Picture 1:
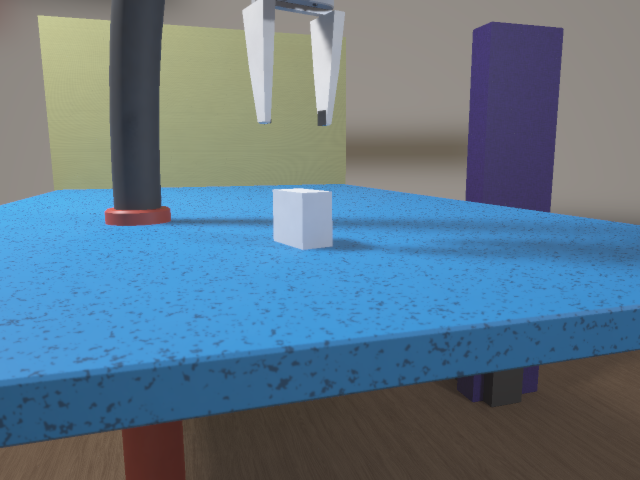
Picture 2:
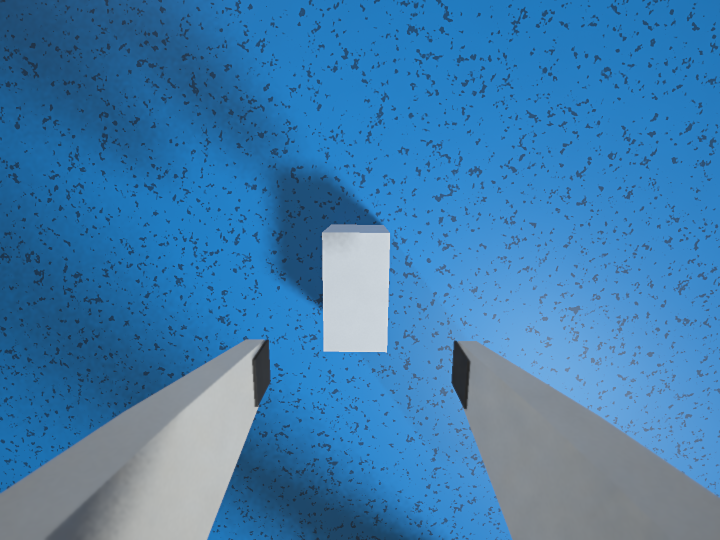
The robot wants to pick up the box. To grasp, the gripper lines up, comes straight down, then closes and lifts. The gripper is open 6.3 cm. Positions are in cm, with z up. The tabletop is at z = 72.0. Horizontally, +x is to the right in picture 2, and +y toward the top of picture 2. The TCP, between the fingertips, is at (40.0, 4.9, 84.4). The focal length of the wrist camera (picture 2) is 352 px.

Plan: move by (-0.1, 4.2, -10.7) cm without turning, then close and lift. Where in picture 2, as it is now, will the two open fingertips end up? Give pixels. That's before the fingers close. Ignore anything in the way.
(308, 219) and (410, 220)

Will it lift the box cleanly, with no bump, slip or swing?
Yes

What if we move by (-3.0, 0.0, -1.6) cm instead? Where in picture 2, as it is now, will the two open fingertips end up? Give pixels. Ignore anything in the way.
(204, 341) and (365, 342)

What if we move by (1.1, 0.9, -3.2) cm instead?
(312, 307) and (459, 308)

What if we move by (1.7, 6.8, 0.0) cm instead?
(313, 153) and (520, 154)

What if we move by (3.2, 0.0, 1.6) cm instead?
(361, 384) and (571, 385)

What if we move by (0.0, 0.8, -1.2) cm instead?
(277, 325) and (445, 326)

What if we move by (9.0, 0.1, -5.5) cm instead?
(478, 309) and (605, 310)

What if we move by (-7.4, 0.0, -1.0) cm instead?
(80, 348) and (248, 349)

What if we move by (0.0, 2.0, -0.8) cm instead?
(272, 297) and (449, 298)
